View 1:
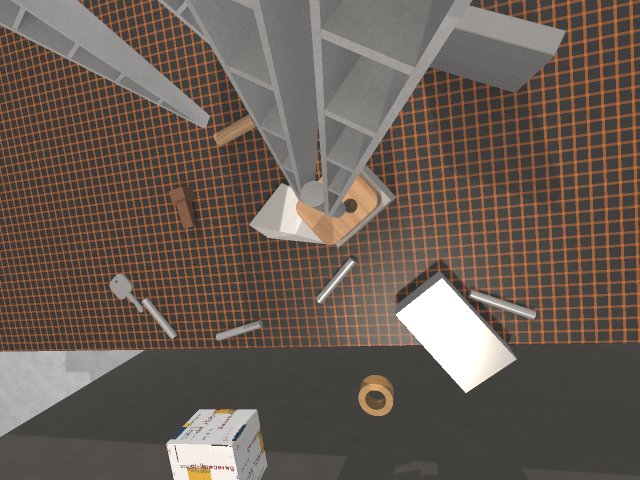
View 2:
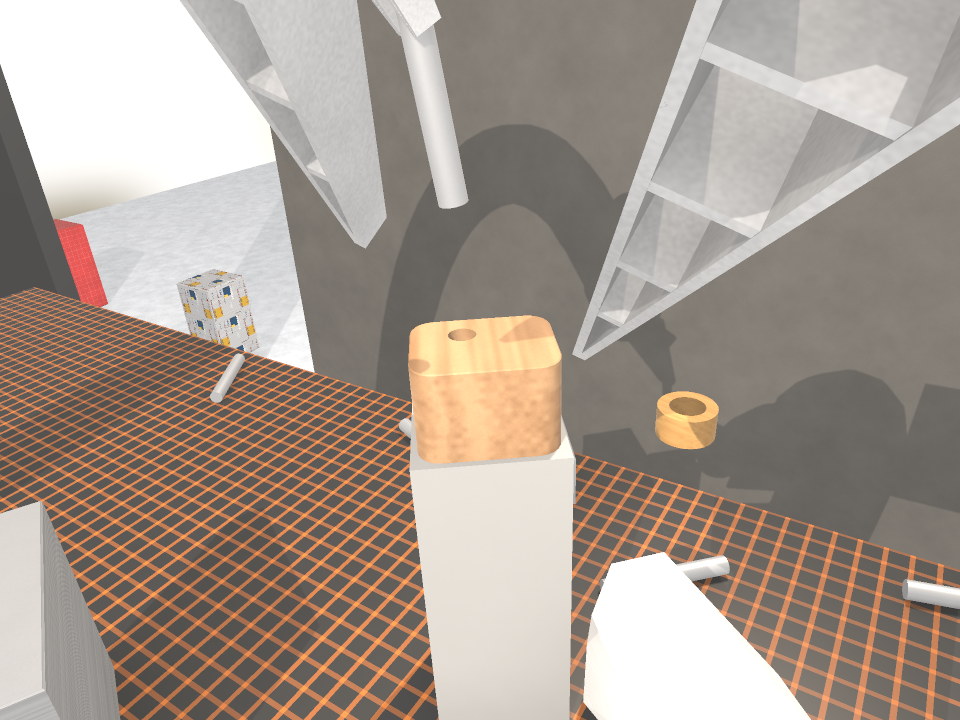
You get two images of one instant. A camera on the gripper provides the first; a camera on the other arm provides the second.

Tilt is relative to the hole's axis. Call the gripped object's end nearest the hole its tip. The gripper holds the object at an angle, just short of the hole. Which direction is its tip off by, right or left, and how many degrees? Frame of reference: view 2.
Right, 8 degrees
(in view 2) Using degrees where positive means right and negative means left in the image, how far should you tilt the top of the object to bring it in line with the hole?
8°
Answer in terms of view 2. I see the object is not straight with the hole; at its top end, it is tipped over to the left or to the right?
It is tipped to the left.
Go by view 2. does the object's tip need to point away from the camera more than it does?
no
